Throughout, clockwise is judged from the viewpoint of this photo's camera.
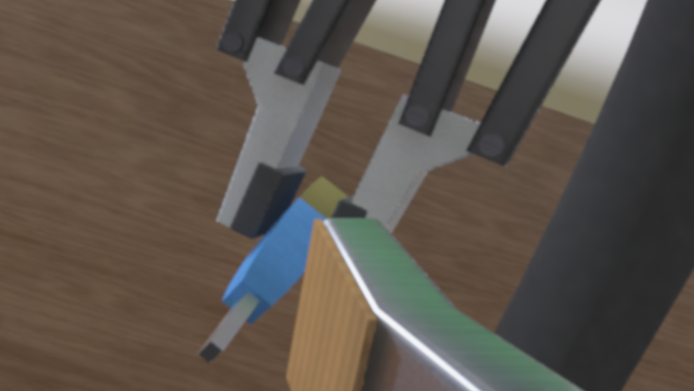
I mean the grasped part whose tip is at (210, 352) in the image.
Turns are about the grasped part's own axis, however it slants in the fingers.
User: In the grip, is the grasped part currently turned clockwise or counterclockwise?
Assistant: Clockwise

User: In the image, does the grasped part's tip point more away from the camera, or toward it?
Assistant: Toward

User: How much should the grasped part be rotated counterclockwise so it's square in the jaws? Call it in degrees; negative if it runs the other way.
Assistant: +19
